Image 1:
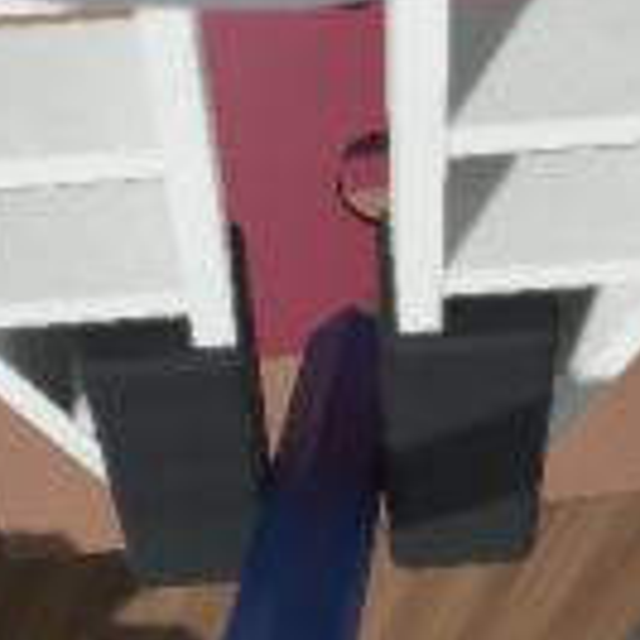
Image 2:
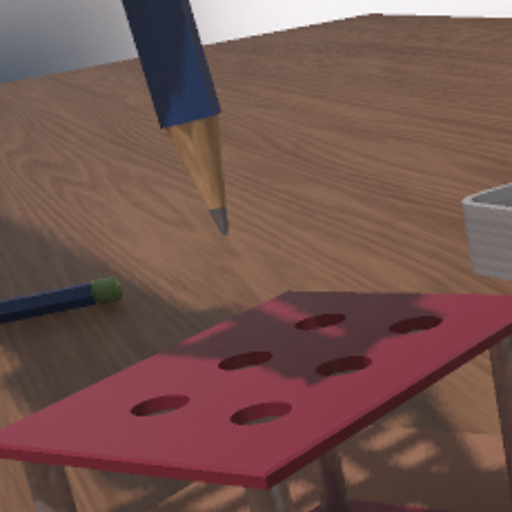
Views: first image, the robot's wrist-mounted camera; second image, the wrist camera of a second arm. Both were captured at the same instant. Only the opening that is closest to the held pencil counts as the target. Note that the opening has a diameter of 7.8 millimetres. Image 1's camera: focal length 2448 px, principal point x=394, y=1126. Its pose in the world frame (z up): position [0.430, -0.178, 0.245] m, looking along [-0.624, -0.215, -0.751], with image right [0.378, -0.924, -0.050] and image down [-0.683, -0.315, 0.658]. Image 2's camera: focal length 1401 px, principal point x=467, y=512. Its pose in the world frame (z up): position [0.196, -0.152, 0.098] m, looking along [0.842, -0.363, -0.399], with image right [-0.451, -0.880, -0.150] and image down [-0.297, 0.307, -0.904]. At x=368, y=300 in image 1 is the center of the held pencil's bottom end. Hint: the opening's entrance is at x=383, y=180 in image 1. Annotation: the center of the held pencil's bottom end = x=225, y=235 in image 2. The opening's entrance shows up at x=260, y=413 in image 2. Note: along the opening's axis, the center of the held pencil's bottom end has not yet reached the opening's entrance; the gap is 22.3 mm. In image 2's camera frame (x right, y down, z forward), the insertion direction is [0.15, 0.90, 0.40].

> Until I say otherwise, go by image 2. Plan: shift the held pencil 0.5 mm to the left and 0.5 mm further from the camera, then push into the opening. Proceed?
No. Tilt the held pencil's rear end 4° to the right and 4° nearer to the camera, pivoting on its leading end. Then make that move, and slide it straight in.
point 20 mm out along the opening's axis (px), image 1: x=369, y=277
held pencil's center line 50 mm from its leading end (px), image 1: x=310, y=558
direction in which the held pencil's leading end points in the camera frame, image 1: [0.06, -0.58, 0.81]
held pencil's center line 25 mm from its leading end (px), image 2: x=159, y=14
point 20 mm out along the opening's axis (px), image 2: x=225, y=254
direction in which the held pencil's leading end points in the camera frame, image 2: [0.23, 0.91, 0.34]
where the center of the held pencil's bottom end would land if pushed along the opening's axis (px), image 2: x=265, y=413
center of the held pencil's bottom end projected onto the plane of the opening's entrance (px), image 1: x=384, y=189

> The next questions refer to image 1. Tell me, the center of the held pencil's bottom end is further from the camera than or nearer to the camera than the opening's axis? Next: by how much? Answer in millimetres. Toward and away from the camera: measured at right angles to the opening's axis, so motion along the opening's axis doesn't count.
further, 0.7 mm
